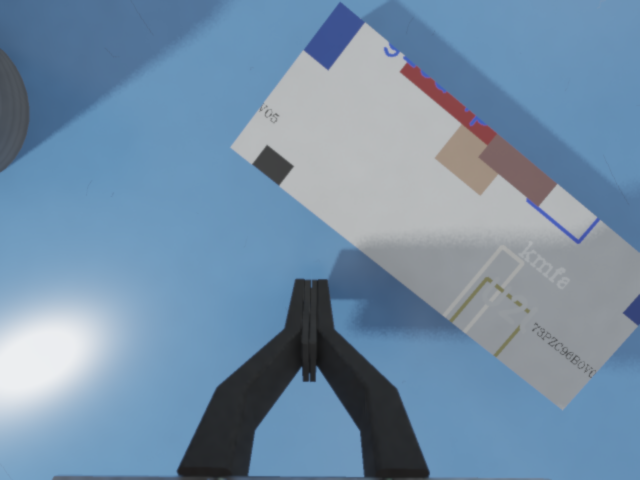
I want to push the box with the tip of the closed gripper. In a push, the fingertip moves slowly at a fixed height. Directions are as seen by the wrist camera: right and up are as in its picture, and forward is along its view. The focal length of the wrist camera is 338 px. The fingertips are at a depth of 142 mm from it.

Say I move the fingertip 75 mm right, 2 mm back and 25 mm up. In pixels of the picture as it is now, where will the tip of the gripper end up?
(491, 237)

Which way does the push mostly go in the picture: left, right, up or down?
right

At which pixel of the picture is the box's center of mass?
(446, 216)

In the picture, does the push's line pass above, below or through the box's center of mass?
Below it

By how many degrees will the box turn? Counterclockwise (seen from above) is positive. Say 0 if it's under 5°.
18

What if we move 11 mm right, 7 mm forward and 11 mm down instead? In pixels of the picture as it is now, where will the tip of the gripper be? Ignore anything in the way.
(336, 319)
